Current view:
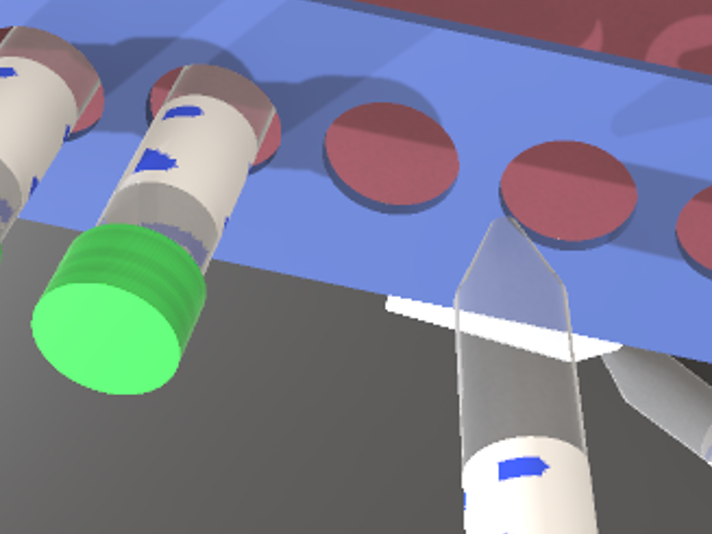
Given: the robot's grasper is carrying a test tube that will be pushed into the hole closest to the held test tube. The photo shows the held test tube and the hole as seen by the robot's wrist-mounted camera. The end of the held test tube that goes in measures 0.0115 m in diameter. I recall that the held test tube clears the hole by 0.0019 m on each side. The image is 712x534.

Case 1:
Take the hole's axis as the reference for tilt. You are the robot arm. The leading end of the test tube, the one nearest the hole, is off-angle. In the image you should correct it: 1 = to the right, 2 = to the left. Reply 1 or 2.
1
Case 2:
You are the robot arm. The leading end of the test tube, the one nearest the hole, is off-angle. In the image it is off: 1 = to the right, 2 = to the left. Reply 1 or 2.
2
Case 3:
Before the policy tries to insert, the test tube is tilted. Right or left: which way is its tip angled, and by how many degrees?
Left, 11.3 degrees
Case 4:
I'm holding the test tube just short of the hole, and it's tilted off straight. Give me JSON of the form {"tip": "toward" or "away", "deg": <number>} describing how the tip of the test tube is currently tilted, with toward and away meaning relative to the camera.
{"tip": "toward", "deg": 7.3}
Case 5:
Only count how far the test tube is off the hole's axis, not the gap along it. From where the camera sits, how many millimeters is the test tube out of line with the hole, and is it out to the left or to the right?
6 mm, to the left
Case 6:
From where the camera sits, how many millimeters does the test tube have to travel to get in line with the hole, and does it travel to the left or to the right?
6 mm, to the right
